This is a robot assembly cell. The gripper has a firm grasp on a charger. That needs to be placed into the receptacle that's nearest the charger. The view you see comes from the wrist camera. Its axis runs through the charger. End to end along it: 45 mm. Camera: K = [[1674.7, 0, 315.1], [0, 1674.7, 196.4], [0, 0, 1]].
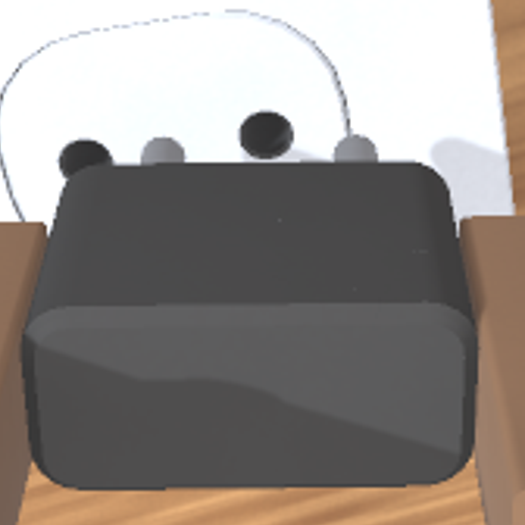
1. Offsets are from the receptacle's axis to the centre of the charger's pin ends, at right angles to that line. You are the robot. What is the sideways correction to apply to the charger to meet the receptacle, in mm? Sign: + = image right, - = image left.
-8 mm
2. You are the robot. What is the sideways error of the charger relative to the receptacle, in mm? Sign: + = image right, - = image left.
+8 mm
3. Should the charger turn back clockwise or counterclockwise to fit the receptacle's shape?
counterclockwise
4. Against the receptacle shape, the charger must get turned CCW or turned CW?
CCW
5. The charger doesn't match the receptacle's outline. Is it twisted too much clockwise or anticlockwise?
clockwise
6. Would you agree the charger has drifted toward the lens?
Yes
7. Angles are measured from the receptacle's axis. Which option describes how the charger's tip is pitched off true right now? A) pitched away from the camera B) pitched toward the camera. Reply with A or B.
A
